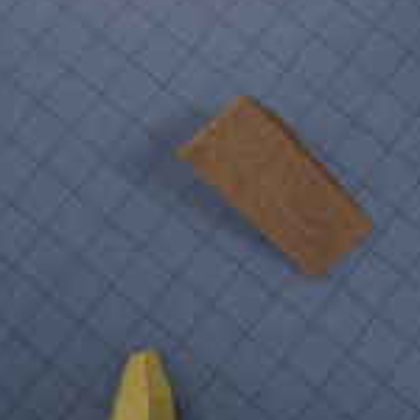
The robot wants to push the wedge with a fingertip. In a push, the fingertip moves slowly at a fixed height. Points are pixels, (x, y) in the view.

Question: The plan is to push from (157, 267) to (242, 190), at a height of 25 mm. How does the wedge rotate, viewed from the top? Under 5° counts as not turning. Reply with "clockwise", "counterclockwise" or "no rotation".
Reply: no rotation
